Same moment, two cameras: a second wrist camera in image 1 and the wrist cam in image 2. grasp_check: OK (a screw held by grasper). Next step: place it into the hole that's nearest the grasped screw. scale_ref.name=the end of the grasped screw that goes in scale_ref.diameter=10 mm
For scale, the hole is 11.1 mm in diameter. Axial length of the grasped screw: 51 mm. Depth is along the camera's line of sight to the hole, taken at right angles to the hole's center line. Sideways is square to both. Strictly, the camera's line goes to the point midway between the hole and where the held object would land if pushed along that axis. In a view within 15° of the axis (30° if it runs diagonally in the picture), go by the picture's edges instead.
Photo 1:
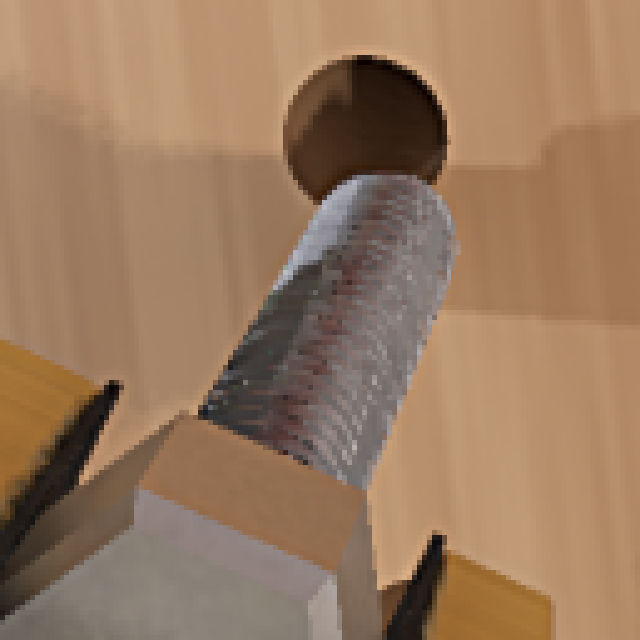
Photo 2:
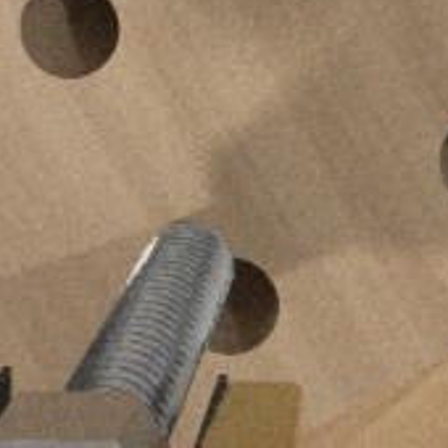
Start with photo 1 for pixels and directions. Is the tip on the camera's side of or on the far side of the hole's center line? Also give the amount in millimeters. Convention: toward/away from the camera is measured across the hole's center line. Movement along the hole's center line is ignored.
4.8 mm to the far side

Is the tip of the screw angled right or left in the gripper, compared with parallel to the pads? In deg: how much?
0°

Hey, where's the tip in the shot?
(385, 242)

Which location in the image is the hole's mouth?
(365, 138)

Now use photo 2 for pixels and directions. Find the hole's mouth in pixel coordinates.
(229, 306)

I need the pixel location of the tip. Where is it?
(189, 265)

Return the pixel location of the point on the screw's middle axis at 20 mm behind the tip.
(148, 350)

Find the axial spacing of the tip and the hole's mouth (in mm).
1.6

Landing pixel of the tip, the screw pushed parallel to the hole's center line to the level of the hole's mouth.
(192, 259)

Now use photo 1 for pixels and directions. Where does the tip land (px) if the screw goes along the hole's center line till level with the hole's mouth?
(390, 233)

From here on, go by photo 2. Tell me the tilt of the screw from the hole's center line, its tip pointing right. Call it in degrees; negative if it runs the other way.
0
